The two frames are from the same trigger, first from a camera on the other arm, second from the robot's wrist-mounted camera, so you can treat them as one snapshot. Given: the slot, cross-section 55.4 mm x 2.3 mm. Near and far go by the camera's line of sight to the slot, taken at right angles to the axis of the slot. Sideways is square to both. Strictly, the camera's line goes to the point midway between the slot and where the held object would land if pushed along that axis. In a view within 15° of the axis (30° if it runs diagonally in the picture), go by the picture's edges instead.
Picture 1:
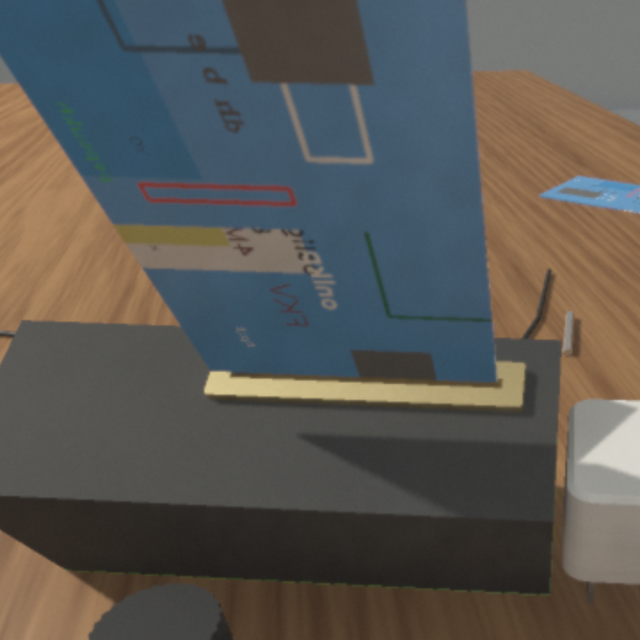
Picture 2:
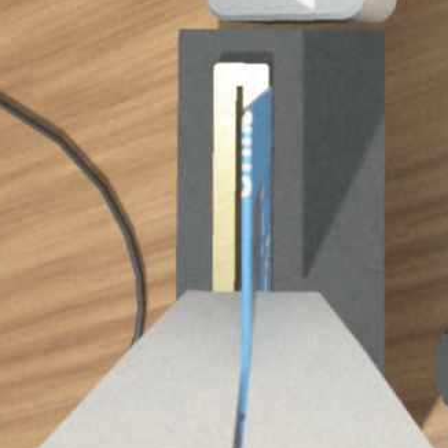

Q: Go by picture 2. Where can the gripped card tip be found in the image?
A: (268, 226)

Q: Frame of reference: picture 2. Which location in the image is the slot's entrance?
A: (240, 221)

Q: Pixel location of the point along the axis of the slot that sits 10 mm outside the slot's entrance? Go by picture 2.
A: (237, 230)

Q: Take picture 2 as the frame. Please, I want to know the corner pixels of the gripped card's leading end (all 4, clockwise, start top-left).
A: (267, 93), (271, 93), (270, 359), (265, 359)

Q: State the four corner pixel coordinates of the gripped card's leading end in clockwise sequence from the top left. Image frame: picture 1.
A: (219, 368), (490, 379), (489, 382), (218, 372)

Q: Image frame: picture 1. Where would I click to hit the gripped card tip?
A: (353, 375)

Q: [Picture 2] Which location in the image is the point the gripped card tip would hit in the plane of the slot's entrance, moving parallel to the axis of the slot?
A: (269, 218)

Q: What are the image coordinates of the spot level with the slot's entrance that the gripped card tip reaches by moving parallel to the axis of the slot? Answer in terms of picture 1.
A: (363, 402)

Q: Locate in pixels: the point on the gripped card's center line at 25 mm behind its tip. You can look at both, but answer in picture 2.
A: (264, 251)

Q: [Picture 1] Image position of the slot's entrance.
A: (365, 378)

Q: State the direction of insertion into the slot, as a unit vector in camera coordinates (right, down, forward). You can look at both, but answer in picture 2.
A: [0.02, 0.04, 1.00]

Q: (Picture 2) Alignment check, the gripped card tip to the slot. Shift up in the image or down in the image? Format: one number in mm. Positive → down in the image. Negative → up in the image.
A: 0.6

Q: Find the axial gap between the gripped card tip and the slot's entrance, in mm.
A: 8.5

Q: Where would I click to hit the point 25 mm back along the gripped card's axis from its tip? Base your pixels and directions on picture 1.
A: (314, 272)

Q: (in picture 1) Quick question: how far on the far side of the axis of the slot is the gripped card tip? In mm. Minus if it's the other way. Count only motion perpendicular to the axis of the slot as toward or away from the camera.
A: -5.7
